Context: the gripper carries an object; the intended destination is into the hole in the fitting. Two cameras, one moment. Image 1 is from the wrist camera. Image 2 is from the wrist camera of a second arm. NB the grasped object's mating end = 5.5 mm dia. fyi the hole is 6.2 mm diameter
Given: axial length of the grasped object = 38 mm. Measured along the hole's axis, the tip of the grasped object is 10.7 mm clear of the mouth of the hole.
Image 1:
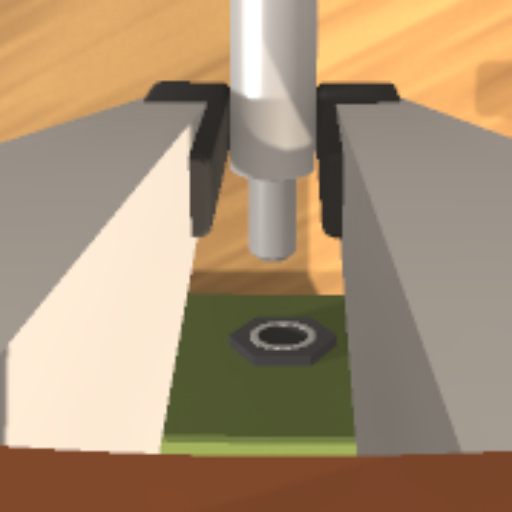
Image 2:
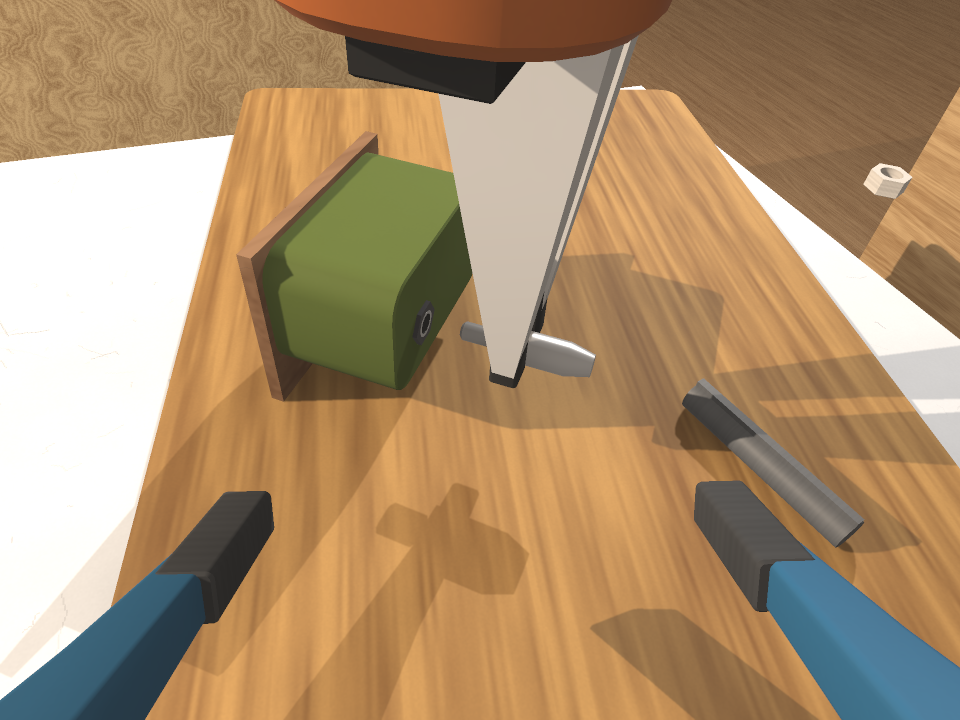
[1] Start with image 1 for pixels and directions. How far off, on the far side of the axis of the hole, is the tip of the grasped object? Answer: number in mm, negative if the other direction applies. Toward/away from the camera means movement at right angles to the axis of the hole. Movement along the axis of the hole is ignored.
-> 0
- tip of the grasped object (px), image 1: x=272, y=255
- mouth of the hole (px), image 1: x=282, y=335
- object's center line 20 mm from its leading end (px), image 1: x=273, y=91
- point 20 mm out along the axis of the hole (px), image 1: x=282, y=179
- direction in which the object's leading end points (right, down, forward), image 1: [-0.01, 0.98, 0.20]
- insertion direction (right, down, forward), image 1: [0.00, 0.98, 0.18]
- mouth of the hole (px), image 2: x=425, y=323
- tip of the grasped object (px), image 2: x=462, y=329
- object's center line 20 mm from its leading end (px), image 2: x=529, y=348
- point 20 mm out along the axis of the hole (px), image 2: x=491, y=342
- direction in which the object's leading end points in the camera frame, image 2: [-0.94, -0.27, 0.22]
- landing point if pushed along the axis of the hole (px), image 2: x=427, y=319
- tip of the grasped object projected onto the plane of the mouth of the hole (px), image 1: x=273, y=337
